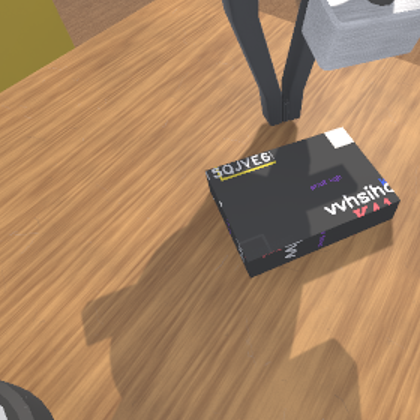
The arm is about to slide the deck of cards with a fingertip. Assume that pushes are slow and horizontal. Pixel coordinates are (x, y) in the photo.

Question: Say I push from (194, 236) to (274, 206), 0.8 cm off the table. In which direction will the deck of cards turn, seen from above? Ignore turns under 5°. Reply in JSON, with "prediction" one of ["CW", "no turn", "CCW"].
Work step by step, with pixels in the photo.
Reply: In the photo, it goes mostly right.
The center of mass is at (300, 195).
The push's line passes through the center of mass.
Pushing right, through the center of mass, slides it with almost no turn.
Answer: {"prediction": "no turn"}
